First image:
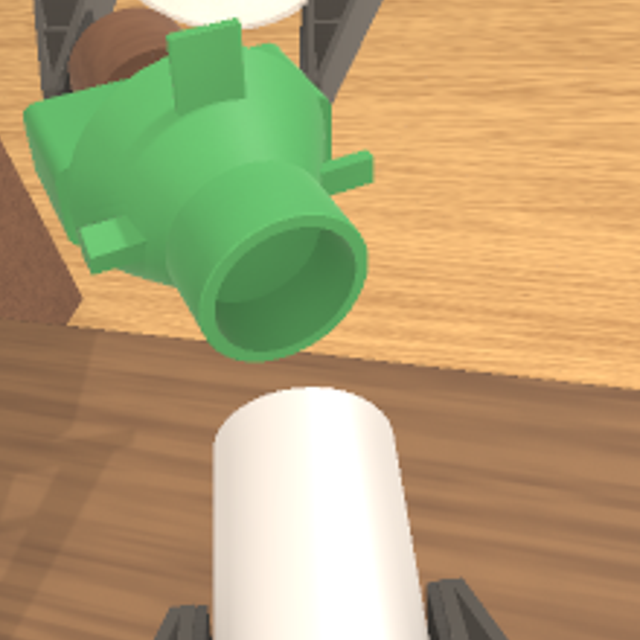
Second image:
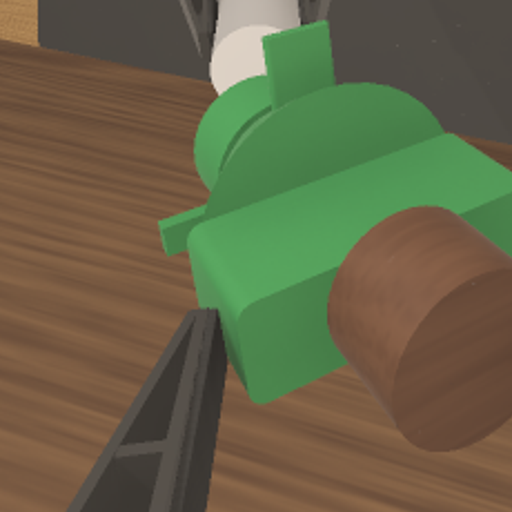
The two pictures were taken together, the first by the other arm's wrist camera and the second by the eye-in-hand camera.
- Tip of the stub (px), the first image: (304, 449)
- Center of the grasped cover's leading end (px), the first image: (287, 291)
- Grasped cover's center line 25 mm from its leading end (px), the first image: (226, 204)
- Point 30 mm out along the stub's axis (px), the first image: (290, 293)
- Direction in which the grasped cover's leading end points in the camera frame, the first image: [0.44, 0.56, -0.70]
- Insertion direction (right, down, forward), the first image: [0.08, 0.63, -0.77]
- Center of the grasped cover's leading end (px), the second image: (261, 139)
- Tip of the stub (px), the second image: (258, 69)
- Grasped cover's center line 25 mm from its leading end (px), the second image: (310, 189)
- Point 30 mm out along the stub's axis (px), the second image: (257, 122)
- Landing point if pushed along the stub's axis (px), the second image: (261, 78)
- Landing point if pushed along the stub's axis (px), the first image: (301, 461)
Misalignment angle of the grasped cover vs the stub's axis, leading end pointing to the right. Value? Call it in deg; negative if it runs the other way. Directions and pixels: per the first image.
21
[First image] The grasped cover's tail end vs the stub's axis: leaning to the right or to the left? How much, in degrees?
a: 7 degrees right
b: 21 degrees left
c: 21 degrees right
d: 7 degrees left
b
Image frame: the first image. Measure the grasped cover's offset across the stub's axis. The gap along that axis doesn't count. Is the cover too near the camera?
No
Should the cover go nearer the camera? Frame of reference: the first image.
Yes
